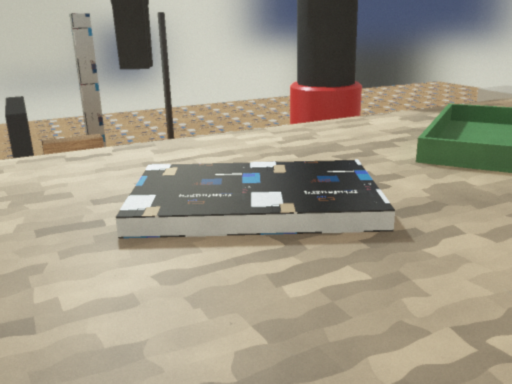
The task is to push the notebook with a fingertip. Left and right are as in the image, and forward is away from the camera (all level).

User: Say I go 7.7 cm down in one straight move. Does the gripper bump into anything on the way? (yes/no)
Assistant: no
